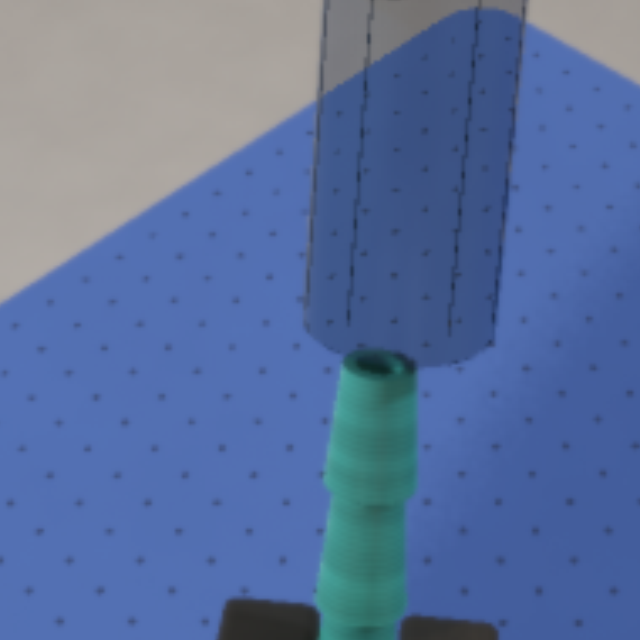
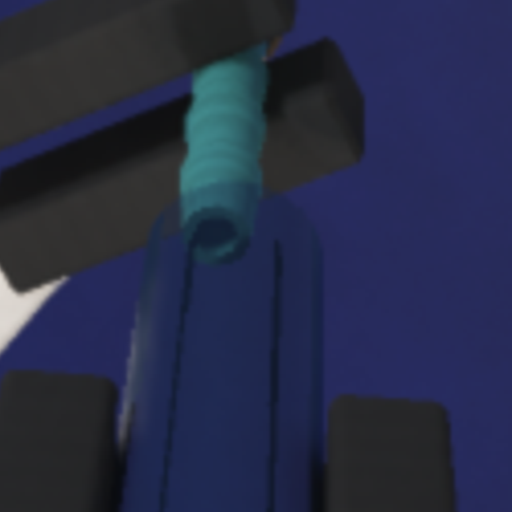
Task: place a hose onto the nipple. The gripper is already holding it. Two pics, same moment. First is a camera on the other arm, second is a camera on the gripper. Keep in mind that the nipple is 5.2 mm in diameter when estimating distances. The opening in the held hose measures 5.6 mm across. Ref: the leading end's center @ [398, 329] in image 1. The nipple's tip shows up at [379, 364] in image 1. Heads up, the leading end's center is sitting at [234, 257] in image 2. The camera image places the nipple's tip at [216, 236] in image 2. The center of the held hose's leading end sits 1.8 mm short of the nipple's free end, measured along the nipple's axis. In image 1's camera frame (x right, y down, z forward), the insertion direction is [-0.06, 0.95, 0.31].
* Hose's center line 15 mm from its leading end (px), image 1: [420, 62]
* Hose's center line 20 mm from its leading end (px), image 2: [220, 455]
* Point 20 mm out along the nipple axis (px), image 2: [199, 428]
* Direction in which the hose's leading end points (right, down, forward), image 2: [0.10, -0.32, 0.94]
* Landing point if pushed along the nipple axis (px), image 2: [235, 242]
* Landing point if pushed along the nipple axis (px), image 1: [395, 359]

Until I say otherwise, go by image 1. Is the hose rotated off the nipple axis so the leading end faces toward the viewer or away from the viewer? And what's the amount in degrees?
0°

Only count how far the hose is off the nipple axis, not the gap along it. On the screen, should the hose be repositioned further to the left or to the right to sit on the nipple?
It should be repositioned further to the left.

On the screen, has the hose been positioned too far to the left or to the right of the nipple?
It has been positioned too far to the right.

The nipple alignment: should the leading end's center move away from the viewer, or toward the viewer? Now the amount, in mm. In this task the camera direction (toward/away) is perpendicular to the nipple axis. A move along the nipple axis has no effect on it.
Toward, 0.8 mm

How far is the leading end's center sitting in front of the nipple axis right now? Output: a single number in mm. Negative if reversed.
-0.8

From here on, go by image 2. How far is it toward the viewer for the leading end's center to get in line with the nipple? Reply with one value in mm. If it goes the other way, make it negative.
0.3
